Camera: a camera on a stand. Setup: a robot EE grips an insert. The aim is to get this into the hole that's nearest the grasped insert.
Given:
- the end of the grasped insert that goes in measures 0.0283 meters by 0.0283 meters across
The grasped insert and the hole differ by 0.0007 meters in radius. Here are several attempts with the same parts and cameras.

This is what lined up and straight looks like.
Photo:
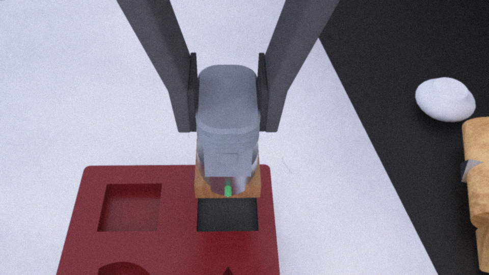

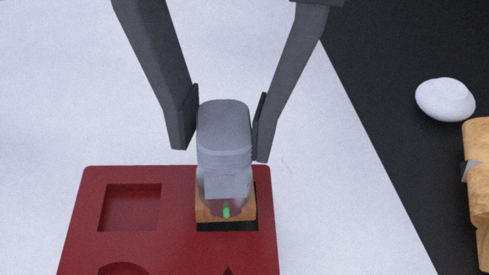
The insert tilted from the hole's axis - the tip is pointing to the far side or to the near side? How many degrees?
8 degrees to the near side
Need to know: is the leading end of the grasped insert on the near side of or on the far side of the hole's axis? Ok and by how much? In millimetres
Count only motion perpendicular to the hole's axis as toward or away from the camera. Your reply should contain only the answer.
1 mm to the far side
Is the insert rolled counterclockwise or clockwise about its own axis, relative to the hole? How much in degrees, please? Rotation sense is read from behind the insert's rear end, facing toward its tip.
2 degrees counterclockwise
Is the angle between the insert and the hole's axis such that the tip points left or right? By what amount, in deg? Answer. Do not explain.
0 degrees
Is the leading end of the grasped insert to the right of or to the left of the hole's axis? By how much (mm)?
1 mm left
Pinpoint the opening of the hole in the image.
(227, 205)
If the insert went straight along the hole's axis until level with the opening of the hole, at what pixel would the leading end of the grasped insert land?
(224, 202)
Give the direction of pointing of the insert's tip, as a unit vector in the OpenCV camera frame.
[-0.02, 0.77, 0.63]

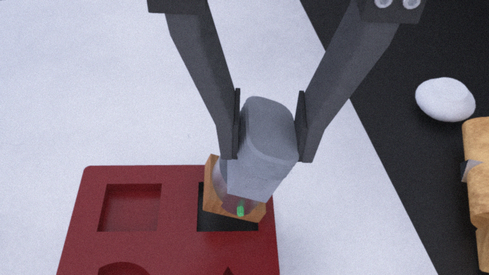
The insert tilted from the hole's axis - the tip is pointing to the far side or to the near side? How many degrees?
3 degrees to the near side
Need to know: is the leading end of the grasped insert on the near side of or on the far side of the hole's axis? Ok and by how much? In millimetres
2 mm to the far side
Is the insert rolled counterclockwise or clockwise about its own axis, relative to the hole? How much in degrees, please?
1 degree clockwise
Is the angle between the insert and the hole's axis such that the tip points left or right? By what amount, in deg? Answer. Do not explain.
21 degrees left
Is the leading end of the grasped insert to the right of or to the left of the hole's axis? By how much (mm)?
1 mm right
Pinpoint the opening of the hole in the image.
(227, 205)
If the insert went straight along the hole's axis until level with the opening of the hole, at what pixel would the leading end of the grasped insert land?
(230, 202)
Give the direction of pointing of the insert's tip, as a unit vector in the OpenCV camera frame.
[-0.39, 0.67, 0.64]

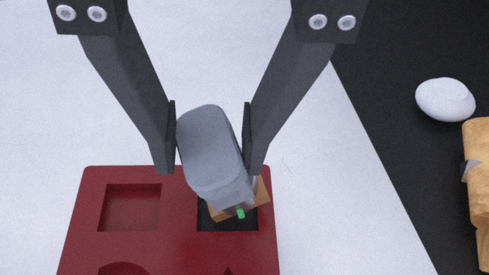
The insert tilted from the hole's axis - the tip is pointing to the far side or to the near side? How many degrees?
15 degrees to the far side
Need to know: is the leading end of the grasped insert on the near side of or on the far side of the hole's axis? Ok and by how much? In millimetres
6 mm to the far side
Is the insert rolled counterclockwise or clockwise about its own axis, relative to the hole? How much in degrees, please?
15 degrees counterclockwise
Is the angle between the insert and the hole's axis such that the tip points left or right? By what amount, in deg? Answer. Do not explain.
15 degrees right
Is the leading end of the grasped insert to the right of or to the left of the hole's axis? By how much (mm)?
4 mm right
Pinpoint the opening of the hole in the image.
(227, 205)
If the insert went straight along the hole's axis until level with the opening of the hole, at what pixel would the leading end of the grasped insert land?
(235, 195)
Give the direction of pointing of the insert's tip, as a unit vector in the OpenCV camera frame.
[0.24, 0.46, 0.86]

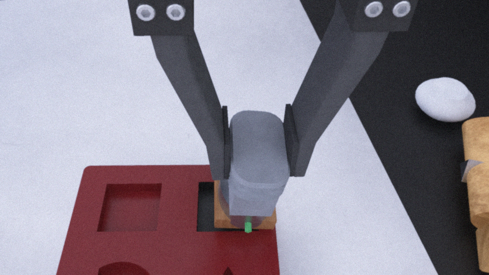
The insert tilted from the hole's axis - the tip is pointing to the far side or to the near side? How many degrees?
5 degrees to the far side
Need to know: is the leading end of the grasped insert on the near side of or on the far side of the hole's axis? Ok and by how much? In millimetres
1 mm to the near side
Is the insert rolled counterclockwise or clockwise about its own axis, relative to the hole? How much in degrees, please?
1 degree counterclockwise
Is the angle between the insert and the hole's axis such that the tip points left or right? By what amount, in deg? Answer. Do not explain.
7 degrees left
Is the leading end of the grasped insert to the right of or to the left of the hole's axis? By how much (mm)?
8 mm right
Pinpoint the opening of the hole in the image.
(227, 205)
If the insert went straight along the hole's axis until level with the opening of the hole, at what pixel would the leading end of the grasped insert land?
(242, 207)
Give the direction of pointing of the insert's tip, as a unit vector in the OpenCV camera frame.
[-0.15, 0.60, 0.78]
